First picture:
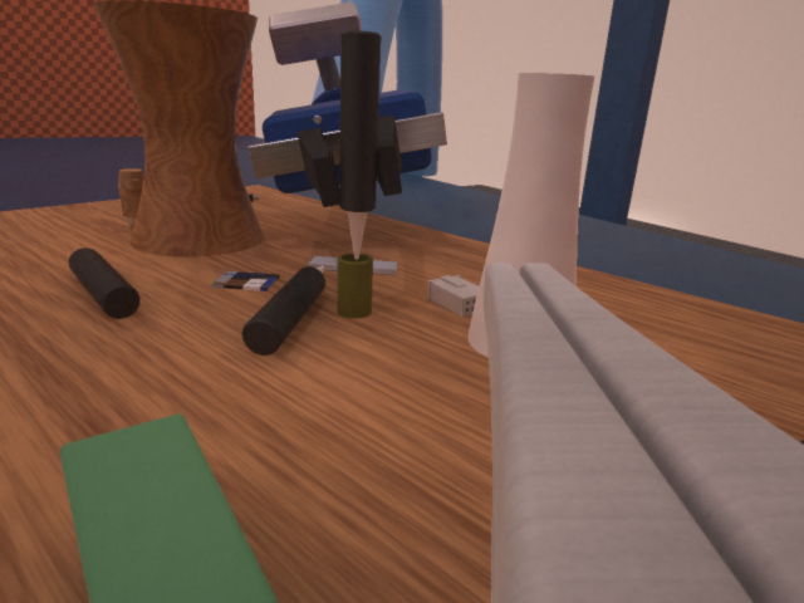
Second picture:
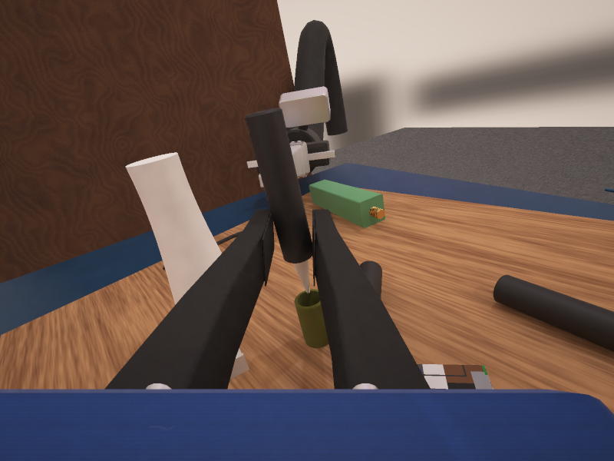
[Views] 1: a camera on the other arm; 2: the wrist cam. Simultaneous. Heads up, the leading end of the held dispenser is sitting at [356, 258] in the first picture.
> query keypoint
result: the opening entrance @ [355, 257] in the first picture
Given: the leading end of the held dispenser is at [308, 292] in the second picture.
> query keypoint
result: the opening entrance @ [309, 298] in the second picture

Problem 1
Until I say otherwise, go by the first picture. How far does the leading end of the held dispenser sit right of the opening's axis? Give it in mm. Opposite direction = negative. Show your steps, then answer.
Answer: Tip at [356, 258], opening at [355, 257]
Gap along the axis ≈ 1.0 mm
Pushed straight in, it lands at [356, 260]
Its miss has a component of 1.2 px right
Scale that way ≈ 2.03 px/mm
Offset = 1.2 / 2.03 = 0.6 mm
=> 0.6

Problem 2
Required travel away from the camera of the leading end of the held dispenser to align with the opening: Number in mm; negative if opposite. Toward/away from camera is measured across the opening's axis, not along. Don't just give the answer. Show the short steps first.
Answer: The first picture: tip at [356, 258], opening at [355, 257]
The second picture: tip at [308, 292], opening at [309, 298]
Let g be the gap along the axis, d the offset away from the first picture's camera, and s the offset to the right in the first picture
s ≈ 0.6 mm
In the first picture it looks -0.3 mm out along the axis: 0.96 g + 0.29 d = -0.3
In the second picture it looks 3.5 mm out along the axis: 0.81 g - 0.58 d + 0.11 s = 3.5
Solving: g = 1.0 mm, d = -4.5 mm
=> 4.5
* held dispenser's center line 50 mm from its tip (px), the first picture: [358, 153]
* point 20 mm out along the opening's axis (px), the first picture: [355, 218]
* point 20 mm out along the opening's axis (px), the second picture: [302, 268]
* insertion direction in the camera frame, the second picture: [0.20, 0.89, 0.41]
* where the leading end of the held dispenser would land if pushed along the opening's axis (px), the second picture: [308, 293]
